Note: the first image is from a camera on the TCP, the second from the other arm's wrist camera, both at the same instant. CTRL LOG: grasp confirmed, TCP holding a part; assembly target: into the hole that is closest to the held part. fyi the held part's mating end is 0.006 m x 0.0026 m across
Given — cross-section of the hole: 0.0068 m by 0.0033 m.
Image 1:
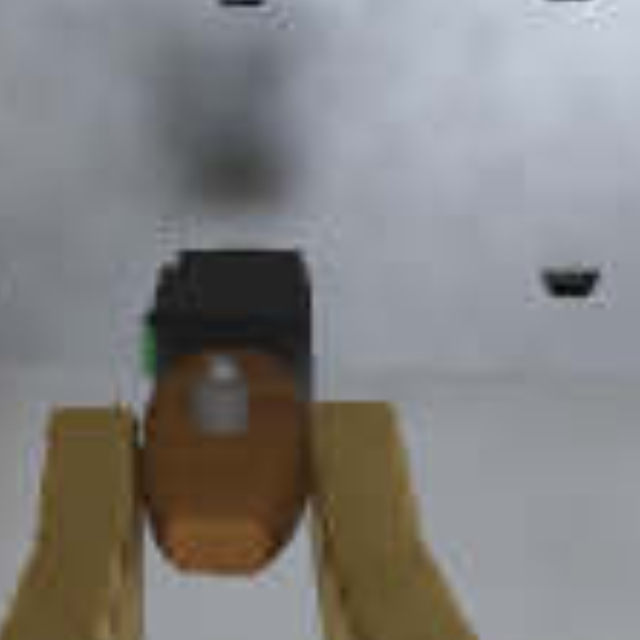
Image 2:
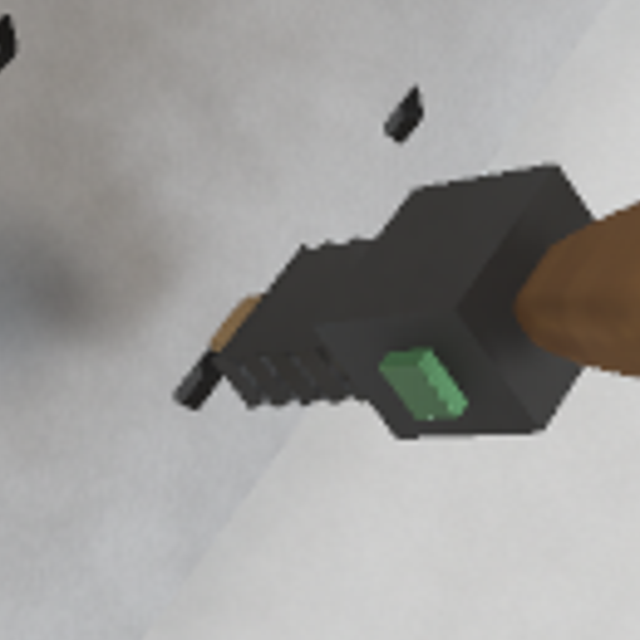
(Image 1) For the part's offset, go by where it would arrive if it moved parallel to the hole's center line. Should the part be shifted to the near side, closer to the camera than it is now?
No
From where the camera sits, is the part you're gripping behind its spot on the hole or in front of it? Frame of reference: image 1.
In front
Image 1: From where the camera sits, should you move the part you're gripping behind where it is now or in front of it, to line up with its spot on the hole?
Behind
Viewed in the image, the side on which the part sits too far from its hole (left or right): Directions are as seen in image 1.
Left
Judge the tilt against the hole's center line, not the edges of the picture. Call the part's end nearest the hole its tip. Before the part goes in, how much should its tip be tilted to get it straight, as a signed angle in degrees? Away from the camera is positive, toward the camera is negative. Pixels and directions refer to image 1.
-9°
